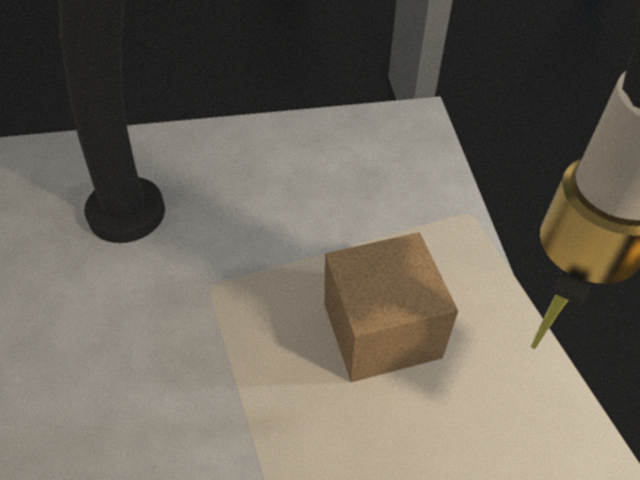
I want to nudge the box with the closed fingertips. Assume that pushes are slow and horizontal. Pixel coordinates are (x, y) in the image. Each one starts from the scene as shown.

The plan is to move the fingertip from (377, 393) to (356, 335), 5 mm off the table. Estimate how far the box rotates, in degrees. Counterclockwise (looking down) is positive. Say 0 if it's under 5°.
-28

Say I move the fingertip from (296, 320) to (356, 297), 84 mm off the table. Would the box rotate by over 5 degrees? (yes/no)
no

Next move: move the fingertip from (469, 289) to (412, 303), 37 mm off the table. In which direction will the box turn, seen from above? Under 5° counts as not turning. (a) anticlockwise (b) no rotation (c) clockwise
b

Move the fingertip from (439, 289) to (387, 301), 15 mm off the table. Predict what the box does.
It slides, and turns counterclockwise by about 20° (seen from above).
